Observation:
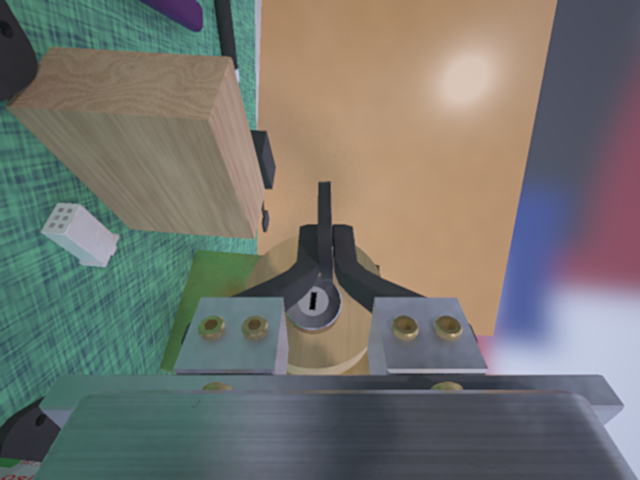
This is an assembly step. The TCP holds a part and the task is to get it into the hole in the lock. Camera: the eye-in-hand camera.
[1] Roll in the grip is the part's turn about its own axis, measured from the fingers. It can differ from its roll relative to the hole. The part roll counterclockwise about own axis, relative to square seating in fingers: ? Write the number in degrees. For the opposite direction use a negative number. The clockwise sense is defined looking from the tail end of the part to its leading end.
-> 0

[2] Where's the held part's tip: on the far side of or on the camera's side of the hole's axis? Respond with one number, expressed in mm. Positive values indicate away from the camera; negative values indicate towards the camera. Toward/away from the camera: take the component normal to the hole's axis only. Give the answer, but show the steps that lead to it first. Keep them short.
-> Leading end at [329, 284], hole at [313, 300]
Gap along the axis ≈ 22.9 mm
Pushed straight in, it lands at [328, 302]
Its miss has a component of 1.4 px towards the camera
Scale that way ≈ 2.02 px/mm
Offset = 1.4 / 2.02 = 0.7 mm
Answer: -0.7

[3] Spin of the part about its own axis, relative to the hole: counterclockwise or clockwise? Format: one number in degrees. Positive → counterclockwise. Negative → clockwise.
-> 5

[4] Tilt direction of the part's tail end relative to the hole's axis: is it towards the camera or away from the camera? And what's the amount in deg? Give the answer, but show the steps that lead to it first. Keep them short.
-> If it were straight, the part would be seen about 22° from end-on
It's seen about 20° from end-on
Its tail end leans 22 - 20 = 2° towards the camera, so its leading end points away from the camera
Answer: 2° towards

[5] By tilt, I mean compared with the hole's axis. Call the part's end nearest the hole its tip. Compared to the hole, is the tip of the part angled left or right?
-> Right.

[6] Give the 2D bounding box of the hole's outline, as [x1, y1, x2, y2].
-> [308, 291, 317, 310]

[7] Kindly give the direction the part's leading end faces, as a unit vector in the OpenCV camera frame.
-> [0.05, 0.45, 0.89]

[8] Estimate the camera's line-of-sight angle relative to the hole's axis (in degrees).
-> 19

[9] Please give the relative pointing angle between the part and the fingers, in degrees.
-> 65

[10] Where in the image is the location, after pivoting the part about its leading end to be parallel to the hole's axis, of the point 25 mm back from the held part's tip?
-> [331, 257]

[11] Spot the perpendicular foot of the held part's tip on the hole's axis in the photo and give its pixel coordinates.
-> [312, 282]
